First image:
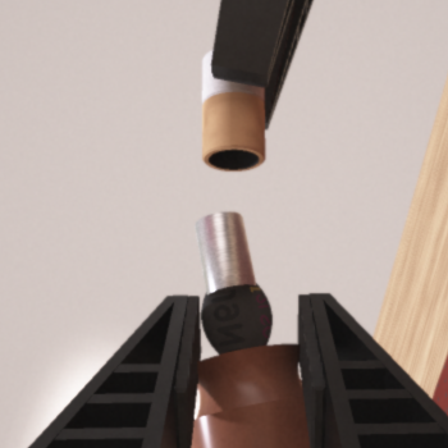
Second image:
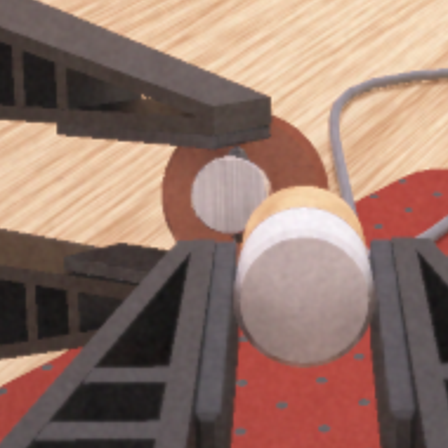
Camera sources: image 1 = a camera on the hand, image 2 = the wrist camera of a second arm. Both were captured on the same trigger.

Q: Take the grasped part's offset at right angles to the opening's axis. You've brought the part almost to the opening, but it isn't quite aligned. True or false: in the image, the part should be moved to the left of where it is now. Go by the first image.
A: False
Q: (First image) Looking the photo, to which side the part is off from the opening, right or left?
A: Left
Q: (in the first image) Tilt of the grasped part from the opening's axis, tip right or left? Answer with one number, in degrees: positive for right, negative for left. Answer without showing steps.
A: -10.0
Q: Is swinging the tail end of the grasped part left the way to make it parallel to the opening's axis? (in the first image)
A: Yes
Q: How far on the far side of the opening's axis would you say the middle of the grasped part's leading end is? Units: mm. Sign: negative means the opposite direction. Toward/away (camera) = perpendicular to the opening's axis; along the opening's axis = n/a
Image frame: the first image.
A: -8.8
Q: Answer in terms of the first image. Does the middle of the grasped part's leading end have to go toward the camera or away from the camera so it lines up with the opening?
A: Away
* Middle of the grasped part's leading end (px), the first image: (218,220)
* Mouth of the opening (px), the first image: (233,160)
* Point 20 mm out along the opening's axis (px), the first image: (234,250)
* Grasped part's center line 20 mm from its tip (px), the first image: (237,321)
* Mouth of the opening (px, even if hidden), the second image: (303,245)
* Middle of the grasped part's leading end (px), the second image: (229,195)
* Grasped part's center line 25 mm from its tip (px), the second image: (240,194)
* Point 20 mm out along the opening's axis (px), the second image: (303,210)
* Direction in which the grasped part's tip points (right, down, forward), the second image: [-0.01, -0.07, -1.00]
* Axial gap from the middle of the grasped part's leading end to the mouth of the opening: 16.5 mm
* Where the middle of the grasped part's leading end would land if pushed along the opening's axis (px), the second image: (221,222)
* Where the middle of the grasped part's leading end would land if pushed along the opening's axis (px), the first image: (218,142)
